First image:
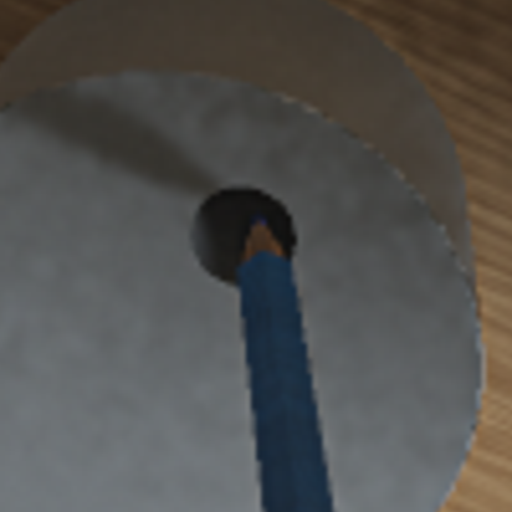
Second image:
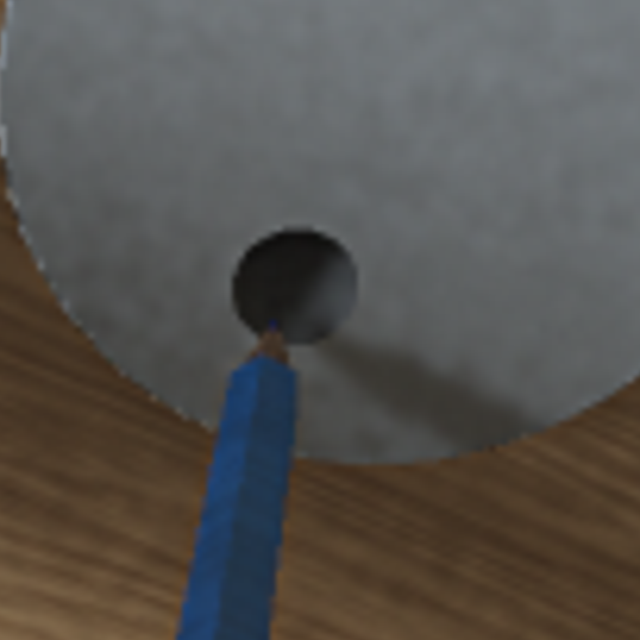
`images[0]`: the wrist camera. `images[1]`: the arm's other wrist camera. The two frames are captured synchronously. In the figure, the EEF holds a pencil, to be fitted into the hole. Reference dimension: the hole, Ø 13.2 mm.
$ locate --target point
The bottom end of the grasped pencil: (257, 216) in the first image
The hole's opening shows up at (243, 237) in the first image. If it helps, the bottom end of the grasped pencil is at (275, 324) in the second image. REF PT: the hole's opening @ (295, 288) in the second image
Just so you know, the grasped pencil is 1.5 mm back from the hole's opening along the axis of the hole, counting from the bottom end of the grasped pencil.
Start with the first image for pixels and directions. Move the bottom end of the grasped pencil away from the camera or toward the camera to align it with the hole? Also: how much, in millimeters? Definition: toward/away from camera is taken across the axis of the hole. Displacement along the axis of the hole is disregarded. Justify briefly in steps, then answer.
The first image: leading end at (257, 216), hole at (243, 237)
The second image: leading end at (275, 324), hole at (295, 288)
Let g be the gap along the axis, d the offset away from the first image's camera, and s the offset to the right in the first image
s ≈ 1.2 mm
In the first image it looks -2.9 mm out along the axis: 0.37 g + 0.93 d - 0.01 s = -2.9
In the second image it looks 3.2 mm out along the axis: 0.41 g - 0.83 d - 0.39 s = 3.2
Solving: g = 1.5 mm, d = -3.7 mm
Final answer: 3.7 mm away

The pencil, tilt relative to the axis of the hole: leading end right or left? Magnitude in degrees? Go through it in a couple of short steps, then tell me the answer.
Leading end at (257, 216)
50 mm back along its center line: (286, 424)
If it were straight, that would be at (221, 399)
The difference has a component of 69.1 px right
At about 10.26 px/mm, that's 69.1 / 10.26 = 6.7 mm
Its rear end leans asin(6.7 / 50) = 8° that way, so its leading end points left
Final answer: 8 degrees left

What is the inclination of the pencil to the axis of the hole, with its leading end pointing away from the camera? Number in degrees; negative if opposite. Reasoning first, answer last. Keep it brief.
Leading end at (257, 216)
50 mm back along its center line: (286, 424)
If it were straight, that would be at (221, 399)
The difference has a component of 13.1 px away from the camera
At about 9.09 px/mm, that's 13.1 / 9.09 = 1.4 mm
Its rear end leans asin(1.4 / 50) = 2° that way, so its leading end points toward the camera
Final answer: -2
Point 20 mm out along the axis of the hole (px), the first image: (229, 301)
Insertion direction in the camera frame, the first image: [0.01, -0.52, 0.86]
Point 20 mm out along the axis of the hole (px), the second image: (310, 373)
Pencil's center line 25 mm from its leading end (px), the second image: (259, 420)
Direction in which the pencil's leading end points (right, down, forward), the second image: [0.14, -0.46, 0.88]
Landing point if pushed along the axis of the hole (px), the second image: (274, 318)
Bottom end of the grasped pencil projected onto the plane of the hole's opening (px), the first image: (258, 212)

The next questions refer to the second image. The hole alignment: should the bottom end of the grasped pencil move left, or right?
Right

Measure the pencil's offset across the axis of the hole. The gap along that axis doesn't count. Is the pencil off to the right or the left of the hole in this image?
The left
